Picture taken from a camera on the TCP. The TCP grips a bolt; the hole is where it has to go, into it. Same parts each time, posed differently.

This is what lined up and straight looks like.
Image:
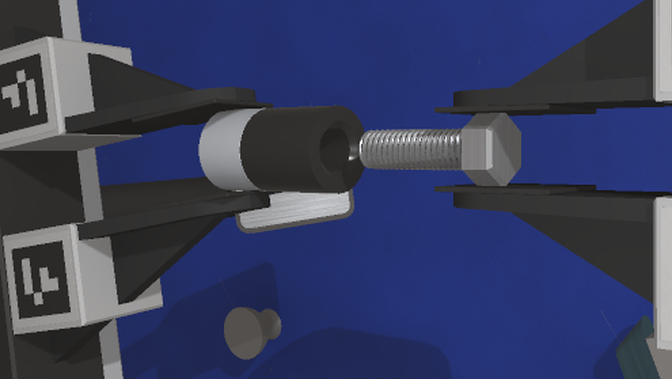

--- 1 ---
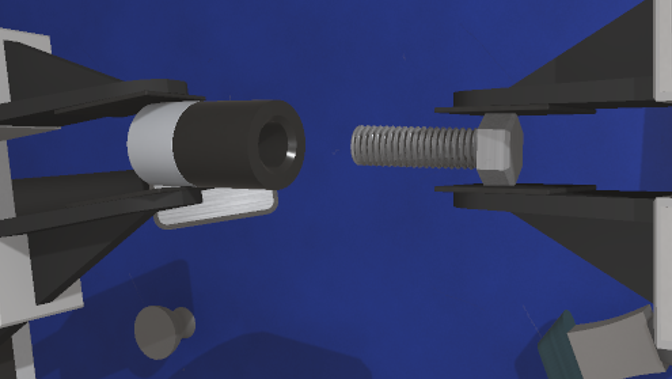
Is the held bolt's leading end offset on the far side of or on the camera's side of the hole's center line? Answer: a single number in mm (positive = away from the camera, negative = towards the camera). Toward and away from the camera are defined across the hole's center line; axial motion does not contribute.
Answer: 2
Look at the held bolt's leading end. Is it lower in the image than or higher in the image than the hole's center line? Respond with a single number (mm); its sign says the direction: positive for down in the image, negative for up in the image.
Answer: 0
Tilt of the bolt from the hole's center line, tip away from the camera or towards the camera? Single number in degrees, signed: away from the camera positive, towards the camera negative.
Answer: -10
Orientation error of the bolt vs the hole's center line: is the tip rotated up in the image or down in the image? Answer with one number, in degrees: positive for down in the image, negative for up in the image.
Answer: -1
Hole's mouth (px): (277, 144)
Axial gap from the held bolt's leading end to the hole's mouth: 13 mm
